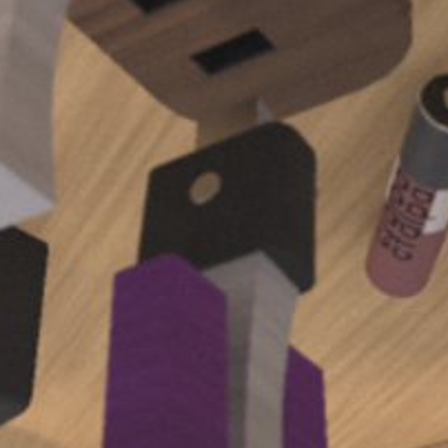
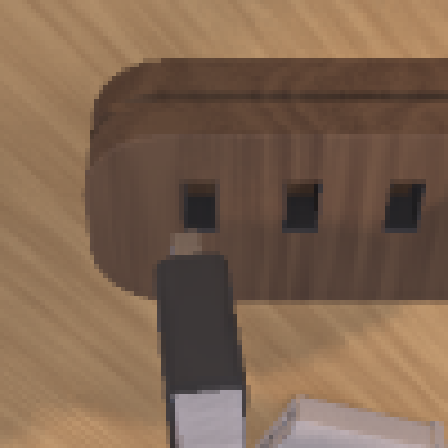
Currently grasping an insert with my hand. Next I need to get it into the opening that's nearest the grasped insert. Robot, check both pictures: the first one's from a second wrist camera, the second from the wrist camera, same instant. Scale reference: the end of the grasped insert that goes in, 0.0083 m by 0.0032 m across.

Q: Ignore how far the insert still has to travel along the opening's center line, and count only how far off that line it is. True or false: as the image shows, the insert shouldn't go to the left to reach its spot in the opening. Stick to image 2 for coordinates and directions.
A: True
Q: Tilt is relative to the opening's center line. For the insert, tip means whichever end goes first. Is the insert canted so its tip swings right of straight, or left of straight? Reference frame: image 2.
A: Left
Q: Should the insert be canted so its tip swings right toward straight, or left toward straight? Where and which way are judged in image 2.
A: Right
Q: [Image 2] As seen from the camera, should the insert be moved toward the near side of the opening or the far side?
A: far
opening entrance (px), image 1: [232, 52]
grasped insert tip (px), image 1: [235, 115]
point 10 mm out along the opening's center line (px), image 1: [233, 119]
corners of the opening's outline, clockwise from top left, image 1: [191, 57], [256, 29], [274, 48], [210, 74]
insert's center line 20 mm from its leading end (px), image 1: [224, 255]
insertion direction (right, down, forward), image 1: [0.00, -0.71, 0.70]
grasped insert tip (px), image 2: [185, 252]
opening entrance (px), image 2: [200, 207]
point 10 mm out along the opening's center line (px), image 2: [198, 268]
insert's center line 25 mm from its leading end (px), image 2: [208, 430]
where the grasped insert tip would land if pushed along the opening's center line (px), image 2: [187, 203]
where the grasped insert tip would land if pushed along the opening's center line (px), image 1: [234, 62]
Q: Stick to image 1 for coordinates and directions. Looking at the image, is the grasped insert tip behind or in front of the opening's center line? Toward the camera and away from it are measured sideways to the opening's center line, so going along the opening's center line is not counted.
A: behind
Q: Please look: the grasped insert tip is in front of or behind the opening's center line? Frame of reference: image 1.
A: behind
